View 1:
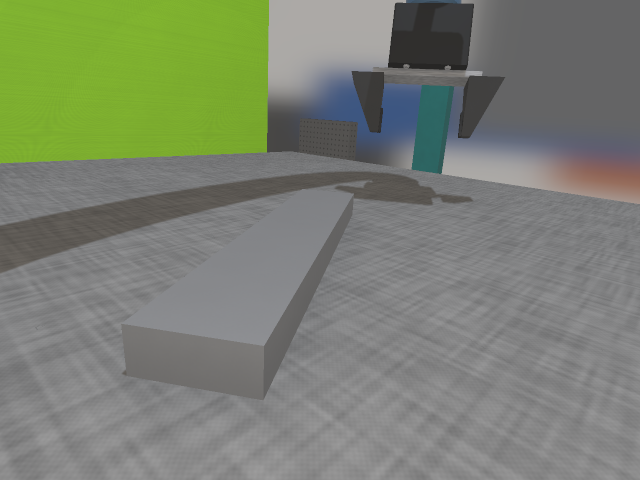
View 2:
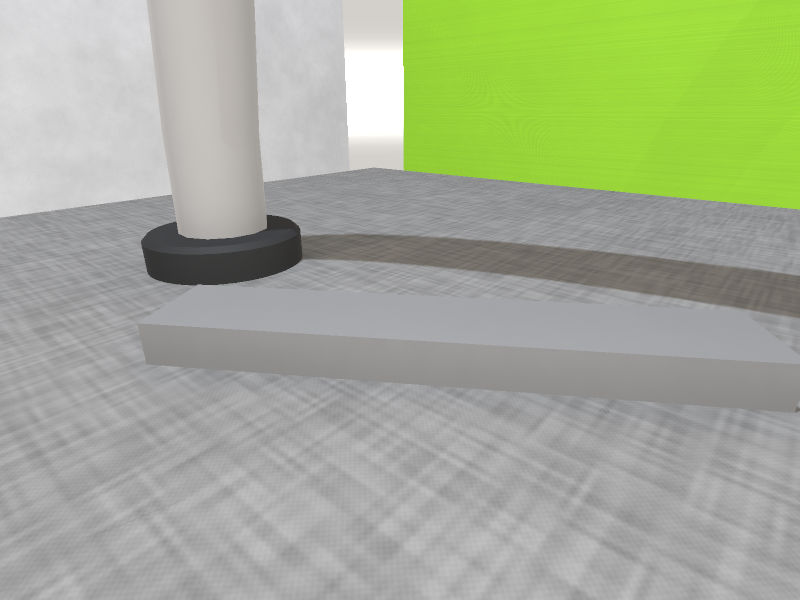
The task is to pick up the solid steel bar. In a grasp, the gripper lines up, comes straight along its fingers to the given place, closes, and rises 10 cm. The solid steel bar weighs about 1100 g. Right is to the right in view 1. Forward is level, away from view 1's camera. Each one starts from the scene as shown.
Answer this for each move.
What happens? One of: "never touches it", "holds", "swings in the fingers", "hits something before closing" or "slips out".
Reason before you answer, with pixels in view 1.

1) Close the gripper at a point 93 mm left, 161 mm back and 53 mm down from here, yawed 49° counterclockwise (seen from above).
Open fingertips: [244, 257] and [347, 237]
Their height above the table: 6 mm
Way in: a finger hits the solid steel bar at [240, 235].
Answer: hits something before closing

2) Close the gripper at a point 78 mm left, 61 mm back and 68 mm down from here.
Open fingertips: [284, 219] and [368, 228]
Their height above the table: -8 mm
Way in: a finger hits the table at [284, 207].
Answer: hits something before closing

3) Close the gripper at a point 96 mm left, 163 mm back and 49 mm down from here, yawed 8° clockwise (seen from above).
Open fingertips: [238, 230] and [356, 249]
Their height above the table: 10 mm
Way in: clear.
The fingers overlap it by 8 mm from their tips.
Width at the pads: 40 mm
Once gripped, the pads press on it about 10° from head-on.
Weight: about 1100 g
Center of mass: [292, 243]
The pads can hold that.
Answer: holds
